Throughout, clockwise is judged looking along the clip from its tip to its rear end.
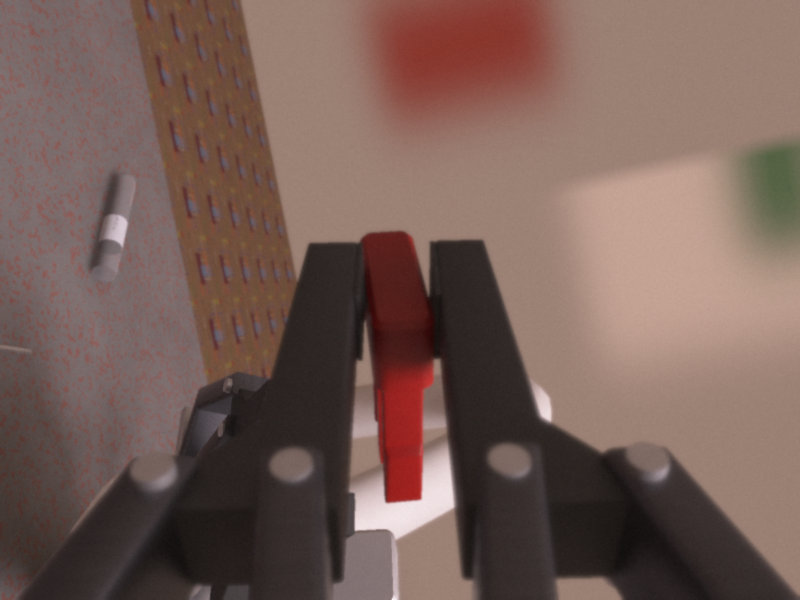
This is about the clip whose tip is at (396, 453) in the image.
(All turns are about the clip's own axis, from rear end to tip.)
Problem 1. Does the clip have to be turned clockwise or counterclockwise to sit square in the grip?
counterclockwise
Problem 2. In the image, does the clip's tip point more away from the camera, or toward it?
away
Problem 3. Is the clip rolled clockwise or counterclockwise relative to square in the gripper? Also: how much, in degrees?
clockwise, 6°
